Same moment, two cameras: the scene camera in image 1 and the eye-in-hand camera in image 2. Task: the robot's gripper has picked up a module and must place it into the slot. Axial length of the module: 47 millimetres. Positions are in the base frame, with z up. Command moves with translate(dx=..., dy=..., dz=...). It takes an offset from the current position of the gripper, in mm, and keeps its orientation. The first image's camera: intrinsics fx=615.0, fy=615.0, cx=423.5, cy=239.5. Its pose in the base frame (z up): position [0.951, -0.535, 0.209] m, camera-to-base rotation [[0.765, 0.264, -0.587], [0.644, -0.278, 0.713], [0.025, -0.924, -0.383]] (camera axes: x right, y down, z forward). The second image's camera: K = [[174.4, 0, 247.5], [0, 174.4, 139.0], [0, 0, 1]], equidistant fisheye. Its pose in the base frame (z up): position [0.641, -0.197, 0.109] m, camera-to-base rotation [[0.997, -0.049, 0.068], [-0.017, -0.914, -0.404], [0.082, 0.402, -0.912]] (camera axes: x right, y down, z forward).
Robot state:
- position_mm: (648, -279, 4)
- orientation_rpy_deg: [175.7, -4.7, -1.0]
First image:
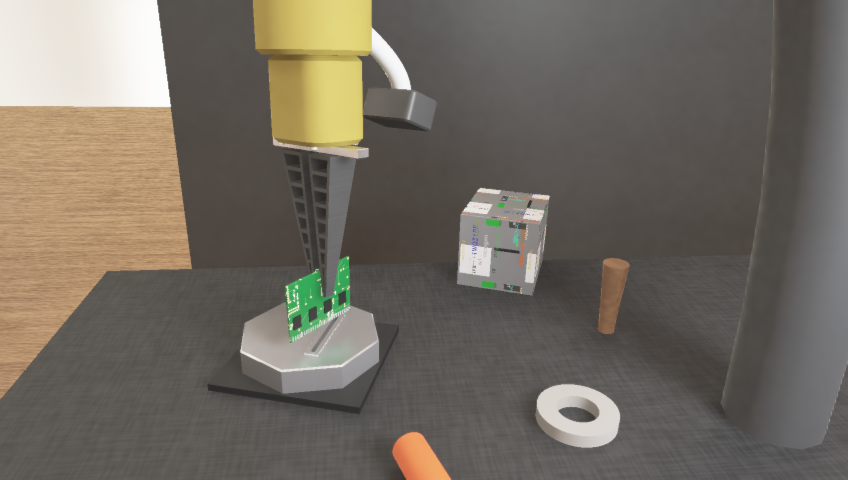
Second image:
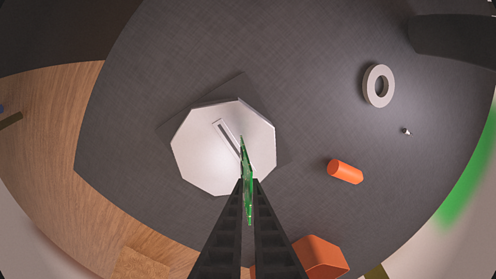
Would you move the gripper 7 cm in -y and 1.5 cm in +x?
translate(dx=15, dy=-70, dz=0)
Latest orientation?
[175.7, -4.7, -1.0]
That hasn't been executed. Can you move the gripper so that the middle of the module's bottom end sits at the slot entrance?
translate(dx=-4, dy=8, dz=-10)
